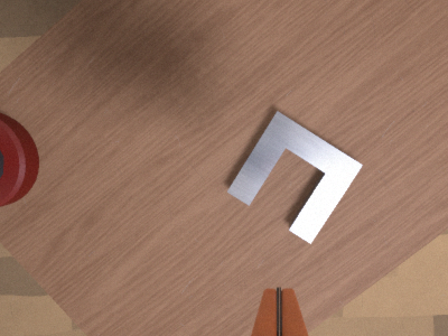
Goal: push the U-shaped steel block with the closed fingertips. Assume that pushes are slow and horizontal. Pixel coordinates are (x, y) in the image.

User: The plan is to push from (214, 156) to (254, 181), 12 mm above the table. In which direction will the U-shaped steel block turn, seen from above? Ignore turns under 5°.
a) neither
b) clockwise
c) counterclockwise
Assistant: c
